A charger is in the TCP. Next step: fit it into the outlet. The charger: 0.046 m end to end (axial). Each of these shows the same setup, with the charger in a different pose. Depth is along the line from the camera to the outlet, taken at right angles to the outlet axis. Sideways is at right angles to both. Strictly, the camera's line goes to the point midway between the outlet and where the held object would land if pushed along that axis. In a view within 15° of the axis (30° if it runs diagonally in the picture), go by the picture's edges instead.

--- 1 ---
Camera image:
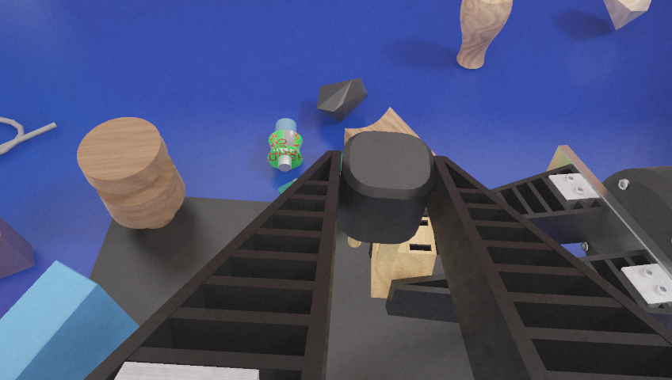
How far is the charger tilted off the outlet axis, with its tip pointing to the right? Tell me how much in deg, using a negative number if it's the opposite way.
-4.0
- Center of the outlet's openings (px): (405, 233)
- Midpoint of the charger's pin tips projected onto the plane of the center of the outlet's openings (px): (370, 246)

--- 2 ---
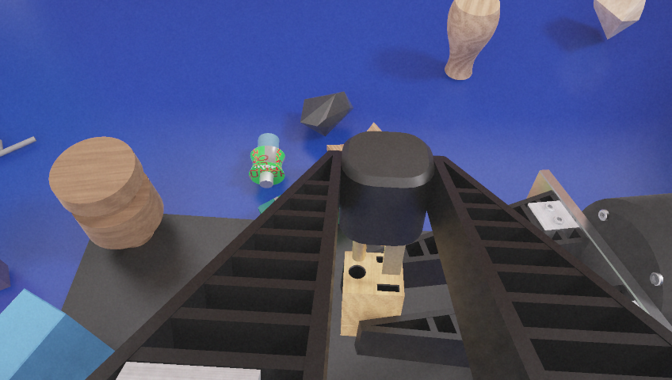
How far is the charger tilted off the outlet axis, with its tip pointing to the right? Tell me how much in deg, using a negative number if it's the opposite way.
0.0
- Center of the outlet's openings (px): (373, 272)
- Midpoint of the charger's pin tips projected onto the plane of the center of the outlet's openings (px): (373, 272)

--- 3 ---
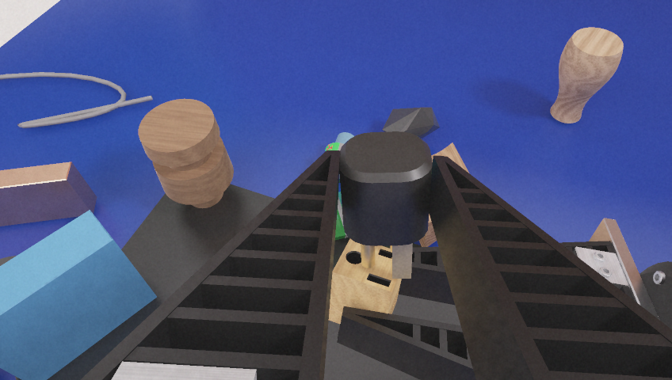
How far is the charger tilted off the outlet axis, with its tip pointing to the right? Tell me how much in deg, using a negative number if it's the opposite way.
7.2
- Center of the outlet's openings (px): (370, 262)
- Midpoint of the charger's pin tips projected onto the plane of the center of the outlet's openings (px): (384, 267)

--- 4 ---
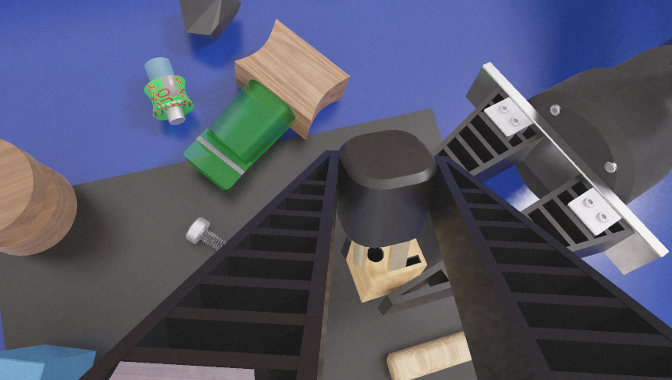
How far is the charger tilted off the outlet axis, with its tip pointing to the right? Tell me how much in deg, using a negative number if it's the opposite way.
11.7
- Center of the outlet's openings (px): (390, 249)
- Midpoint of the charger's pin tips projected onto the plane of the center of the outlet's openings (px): (373, 261)

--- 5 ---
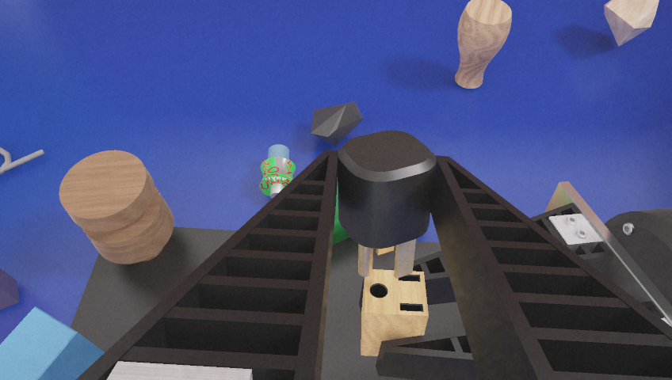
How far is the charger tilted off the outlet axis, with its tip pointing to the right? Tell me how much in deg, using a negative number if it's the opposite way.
3.1
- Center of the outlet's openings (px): (395, 291)
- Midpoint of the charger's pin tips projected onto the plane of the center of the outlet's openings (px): (378, 284)

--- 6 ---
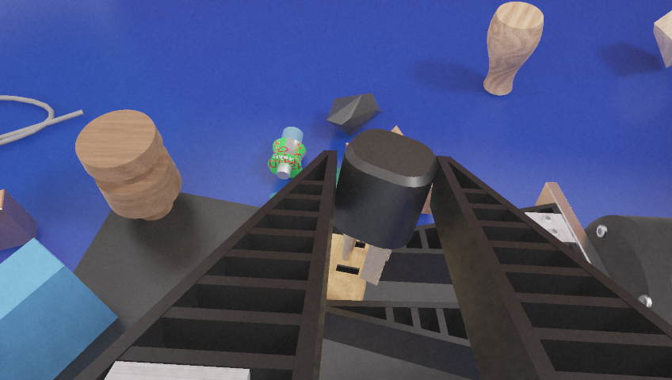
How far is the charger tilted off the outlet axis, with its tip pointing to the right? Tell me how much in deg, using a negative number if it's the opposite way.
-8.2
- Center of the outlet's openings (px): (337, 253)
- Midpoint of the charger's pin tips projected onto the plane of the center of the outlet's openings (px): (359, 267)
